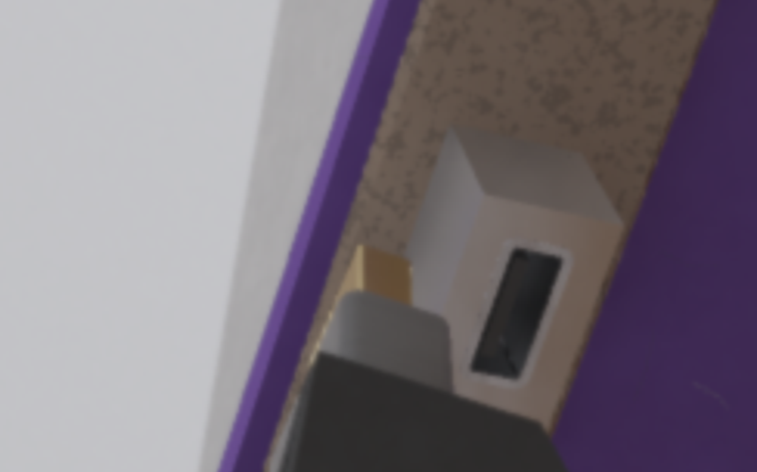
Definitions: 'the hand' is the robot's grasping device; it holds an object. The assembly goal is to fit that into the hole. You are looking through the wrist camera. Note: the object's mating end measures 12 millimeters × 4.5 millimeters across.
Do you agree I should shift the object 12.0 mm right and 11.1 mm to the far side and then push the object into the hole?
No. Swing the object's rear end 9° right, pivoting on its tip. Twist it 3° counterclockwise, as seen from its rear end. Then make that move, and push it straight in.
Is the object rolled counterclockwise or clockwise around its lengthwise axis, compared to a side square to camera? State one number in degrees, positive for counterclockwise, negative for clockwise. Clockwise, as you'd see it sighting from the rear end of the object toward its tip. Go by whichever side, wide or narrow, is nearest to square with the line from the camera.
-20
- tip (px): (359, 313)
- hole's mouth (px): (516, 314)
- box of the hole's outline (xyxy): [467, 245, 565, 381]
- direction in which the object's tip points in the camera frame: [0.00, -0.39, 0.92]
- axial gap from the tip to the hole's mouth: 9.3 mm
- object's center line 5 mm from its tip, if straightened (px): (369, 344)
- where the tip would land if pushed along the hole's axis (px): (342, 259)
